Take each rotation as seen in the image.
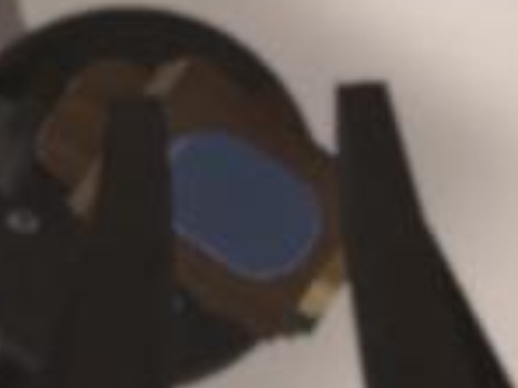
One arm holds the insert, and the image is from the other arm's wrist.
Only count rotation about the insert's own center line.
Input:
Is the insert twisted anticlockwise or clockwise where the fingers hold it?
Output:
clockwise
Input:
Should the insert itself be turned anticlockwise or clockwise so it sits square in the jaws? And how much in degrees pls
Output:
anticlockwise, 4.2°
